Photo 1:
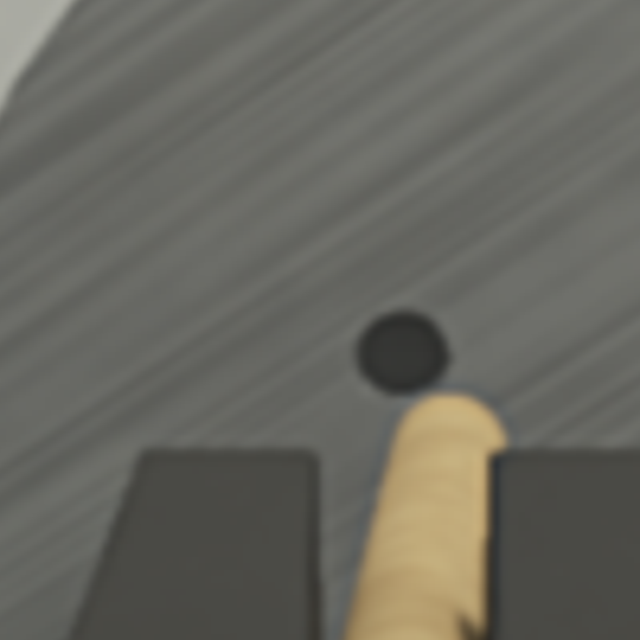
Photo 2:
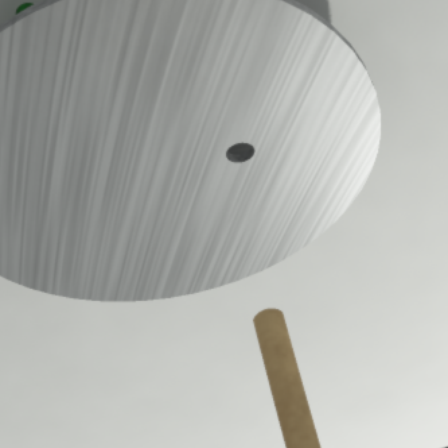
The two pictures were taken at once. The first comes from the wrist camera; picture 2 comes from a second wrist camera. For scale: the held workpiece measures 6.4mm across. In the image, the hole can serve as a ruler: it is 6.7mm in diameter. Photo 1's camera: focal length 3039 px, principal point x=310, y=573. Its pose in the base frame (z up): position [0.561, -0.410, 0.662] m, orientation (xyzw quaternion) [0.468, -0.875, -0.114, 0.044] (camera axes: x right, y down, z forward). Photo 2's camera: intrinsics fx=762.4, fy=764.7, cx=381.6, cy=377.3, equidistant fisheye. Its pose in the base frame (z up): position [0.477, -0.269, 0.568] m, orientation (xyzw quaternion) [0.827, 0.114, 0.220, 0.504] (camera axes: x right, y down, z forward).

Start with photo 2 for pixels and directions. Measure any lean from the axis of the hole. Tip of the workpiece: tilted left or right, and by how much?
Left by 2°
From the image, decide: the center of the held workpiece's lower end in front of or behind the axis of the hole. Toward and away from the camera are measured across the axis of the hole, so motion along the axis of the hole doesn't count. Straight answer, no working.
behind
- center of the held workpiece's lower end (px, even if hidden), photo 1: x=449, y=448
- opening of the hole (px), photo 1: x=402, y=357
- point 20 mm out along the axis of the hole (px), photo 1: x=402, y=410
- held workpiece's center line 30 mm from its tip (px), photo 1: x=428, y=574
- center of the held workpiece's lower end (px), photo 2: x=267, y=315
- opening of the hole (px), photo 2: x=240, y=152
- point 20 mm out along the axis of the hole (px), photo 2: x=254, y=220
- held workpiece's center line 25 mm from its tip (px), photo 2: x=297, y=425
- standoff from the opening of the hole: 41.9 mm
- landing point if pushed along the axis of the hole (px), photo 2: x=236, y=162
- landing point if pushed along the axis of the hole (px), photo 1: x=441, y=329
